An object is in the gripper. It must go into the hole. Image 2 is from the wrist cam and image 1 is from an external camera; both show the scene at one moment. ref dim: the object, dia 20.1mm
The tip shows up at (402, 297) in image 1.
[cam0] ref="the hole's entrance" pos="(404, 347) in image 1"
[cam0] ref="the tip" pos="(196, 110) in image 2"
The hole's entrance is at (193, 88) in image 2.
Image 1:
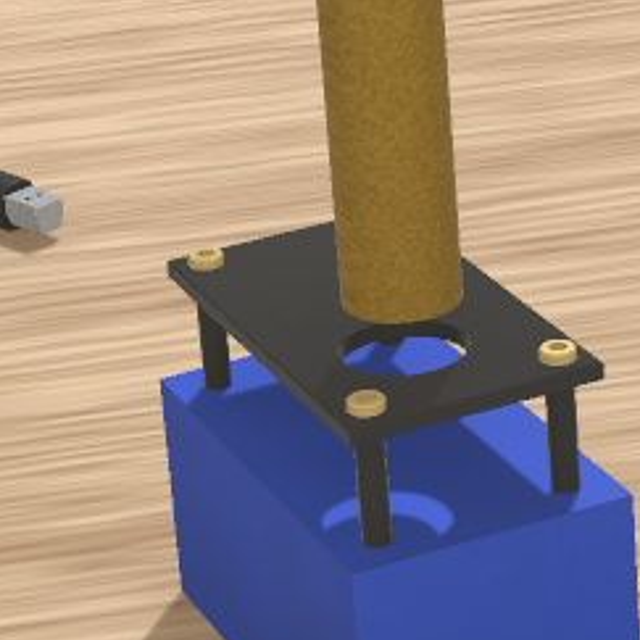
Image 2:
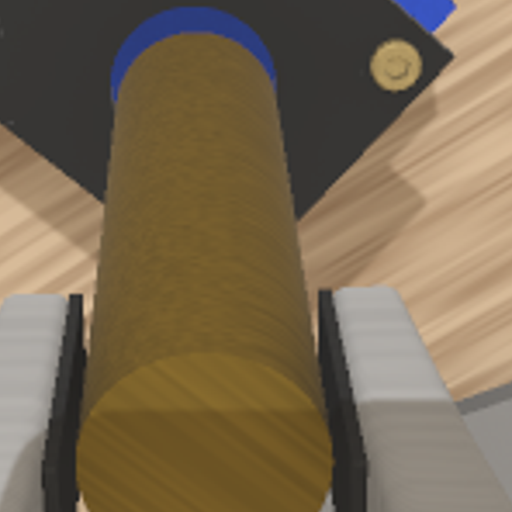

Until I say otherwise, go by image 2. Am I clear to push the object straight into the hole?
Yes. It's lined up and straight, so guide it straight in.
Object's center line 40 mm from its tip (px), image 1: (384, 68)
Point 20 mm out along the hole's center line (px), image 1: (395, 235)
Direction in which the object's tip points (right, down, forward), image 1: [0.07, 0.94, 0.34]
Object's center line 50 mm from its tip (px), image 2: (200, 277)
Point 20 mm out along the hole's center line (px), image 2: (194, 141)
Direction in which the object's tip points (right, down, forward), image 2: [0.00, -0.47, 0.88]
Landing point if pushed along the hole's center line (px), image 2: (195, 88)
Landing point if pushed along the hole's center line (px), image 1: (406, 347)
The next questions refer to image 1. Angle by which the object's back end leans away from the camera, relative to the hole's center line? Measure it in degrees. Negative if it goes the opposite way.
0.0
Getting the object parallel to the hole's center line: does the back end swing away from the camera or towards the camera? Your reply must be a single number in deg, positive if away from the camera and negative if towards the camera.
0.0
